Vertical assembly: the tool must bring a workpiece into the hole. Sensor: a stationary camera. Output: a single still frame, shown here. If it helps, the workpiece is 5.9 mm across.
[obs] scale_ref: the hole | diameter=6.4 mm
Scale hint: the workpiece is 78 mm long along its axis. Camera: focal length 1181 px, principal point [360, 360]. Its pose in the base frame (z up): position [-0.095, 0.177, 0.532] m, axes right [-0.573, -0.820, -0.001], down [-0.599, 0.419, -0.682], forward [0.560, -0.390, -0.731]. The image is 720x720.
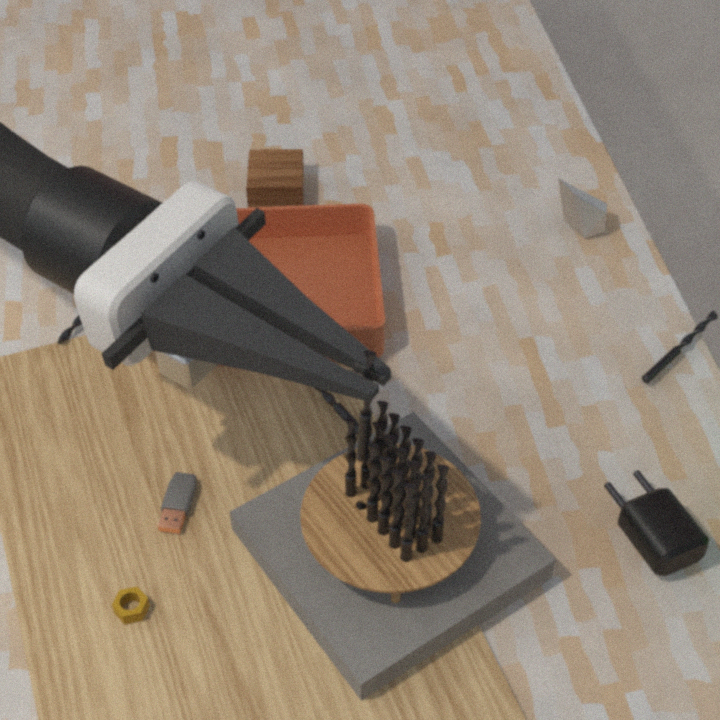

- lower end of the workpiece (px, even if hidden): [362, 457]
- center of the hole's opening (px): [361, 505]
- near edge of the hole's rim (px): [361, 510]
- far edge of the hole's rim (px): [361, 500]
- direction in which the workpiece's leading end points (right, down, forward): [-0.04, 0.66, 0.75]
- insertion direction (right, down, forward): [0.00, 0.68, 0.73]
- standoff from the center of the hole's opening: 40 mm
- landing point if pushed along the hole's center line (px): [362, 505]
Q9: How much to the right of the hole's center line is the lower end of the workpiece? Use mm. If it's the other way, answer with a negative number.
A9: 1
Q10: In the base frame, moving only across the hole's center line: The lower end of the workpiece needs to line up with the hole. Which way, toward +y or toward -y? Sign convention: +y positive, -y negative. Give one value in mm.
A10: 0
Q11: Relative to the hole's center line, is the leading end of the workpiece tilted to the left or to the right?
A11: left
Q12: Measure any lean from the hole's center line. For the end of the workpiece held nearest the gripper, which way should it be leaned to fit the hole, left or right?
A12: left
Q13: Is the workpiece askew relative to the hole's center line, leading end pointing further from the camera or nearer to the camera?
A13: further
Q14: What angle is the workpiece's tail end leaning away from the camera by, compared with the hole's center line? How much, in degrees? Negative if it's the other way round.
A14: -2
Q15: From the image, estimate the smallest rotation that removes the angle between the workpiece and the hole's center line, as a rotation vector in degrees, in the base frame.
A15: [-1, 3, 0]
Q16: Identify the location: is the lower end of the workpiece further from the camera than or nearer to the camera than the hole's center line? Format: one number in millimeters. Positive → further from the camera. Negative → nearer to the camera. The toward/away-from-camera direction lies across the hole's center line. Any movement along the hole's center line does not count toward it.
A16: 0
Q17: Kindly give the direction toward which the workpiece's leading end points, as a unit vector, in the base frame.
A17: [0.05, 0.01, -1.00]
